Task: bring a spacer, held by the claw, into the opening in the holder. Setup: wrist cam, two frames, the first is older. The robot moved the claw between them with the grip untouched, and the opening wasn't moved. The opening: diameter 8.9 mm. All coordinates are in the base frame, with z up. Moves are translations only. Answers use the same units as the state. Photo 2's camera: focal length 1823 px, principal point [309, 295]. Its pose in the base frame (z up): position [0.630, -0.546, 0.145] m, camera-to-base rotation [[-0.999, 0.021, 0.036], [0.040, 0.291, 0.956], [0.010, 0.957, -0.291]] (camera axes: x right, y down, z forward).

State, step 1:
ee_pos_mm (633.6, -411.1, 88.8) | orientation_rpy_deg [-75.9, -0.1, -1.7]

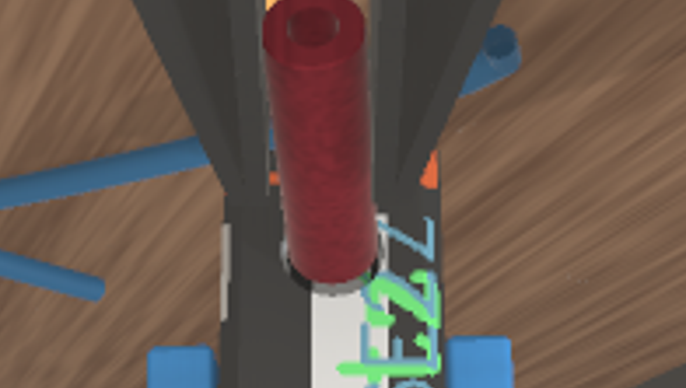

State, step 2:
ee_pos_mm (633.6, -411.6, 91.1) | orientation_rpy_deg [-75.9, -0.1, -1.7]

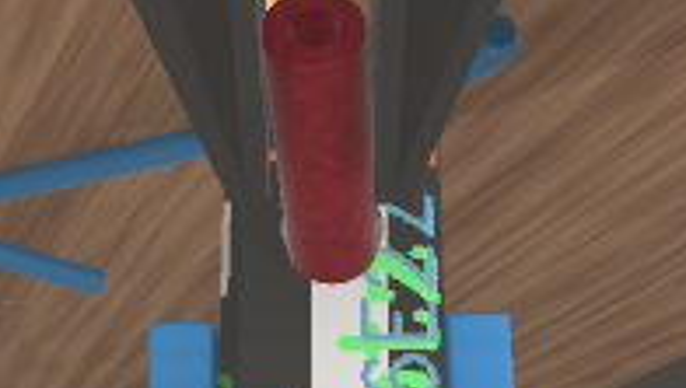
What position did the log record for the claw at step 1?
(633.6, -411.1, 88.8)
